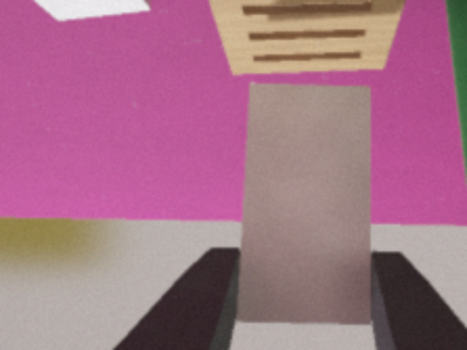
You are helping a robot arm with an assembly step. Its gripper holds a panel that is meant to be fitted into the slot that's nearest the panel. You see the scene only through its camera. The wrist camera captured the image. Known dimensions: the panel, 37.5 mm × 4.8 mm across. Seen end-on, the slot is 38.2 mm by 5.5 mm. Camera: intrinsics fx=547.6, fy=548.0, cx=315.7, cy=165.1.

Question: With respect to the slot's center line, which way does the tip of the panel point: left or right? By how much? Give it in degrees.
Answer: 3.9 degrees right
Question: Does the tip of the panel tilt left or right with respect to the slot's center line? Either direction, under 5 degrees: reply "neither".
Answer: neither
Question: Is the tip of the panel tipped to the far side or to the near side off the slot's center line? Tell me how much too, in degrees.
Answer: 0.2 degrees to the near side
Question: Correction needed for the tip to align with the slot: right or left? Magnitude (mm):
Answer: 0.0 mm
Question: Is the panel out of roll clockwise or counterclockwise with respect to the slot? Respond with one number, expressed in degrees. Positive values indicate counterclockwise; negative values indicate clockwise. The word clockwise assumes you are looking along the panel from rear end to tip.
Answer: -0.3
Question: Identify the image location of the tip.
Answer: [310, 87]
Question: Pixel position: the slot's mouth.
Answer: [307, 34]
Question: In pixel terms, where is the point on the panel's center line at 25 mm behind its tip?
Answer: [308, 164]
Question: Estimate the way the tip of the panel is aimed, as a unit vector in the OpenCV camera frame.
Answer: [0.02, -0.97, 0.24]
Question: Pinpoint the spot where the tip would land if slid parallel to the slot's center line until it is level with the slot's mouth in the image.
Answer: [307, 34]
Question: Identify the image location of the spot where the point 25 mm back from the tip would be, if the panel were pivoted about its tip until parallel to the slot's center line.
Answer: [313, 164]
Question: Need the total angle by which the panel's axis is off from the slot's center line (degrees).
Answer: 3.9
